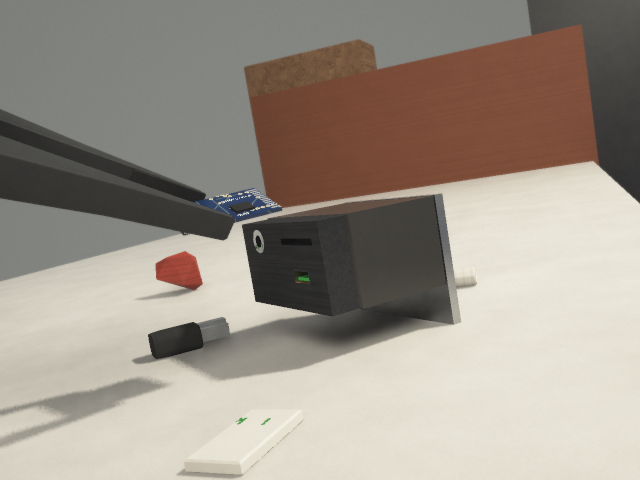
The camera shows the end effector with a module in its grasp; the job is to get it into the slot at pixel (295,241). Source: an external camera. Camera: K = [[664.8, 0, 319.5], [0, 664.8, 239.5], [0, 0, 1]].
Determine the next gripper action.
Swing the module's back end 3.0 deg up in the image and 3.0 deg closer to the camera, pivoting on its tip. Roll it 21.0 deg counterclockwise, as seen from its back end. Move the module 20.2 mm down in the image. Then push it straight in.

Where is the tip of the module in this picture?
(268, 198)

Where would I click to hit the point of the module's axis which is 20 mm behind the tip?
(223, 209)

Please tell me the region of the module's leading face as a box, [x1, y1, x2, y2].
[254, 187, 282, 210]

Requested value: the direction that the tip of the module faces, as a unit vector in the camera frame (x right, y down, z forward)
[0.86, -0.25, 0.45]

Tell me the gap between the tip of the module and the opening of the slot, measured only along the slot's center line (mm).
8.6 mm

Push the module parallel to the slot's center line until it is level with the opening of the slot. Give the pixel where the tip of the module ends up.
(285, 195)
